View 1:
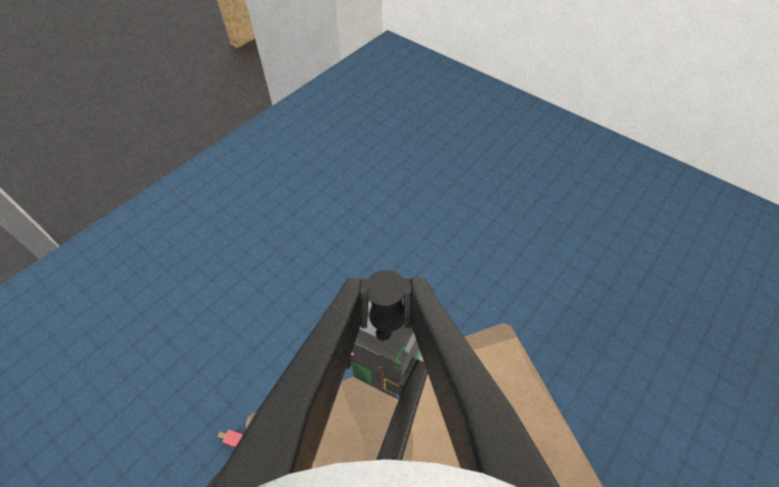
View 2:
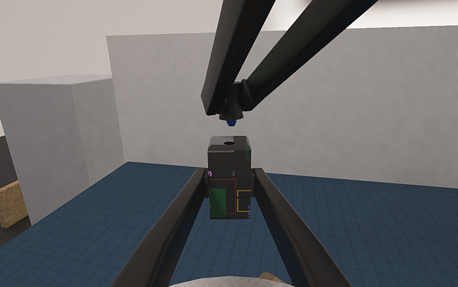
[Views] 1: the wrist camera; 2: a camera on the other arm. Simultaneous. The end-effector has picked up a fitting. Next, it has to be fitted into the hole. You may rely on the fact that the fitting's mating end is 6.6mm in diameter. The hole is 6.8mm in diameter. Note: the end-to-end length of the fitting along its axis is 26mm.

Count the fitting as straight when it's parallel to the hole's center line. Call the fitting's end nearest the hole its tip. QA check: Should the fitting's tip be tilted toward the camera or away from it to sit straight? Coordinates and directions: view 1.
The tip should be tilted 2° away from the camera.
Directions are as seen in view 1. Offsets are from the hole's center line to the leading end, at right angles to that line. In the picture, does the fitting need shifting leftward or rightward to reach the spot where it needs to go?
It needs shifting leftward.
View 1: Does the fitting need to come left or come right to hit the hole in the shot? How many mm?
Left, 2 mm
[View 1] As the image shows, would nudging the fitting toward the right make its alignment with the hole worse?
Yes
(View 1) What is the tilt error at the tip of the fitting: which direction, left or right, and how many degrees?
Right, 3°
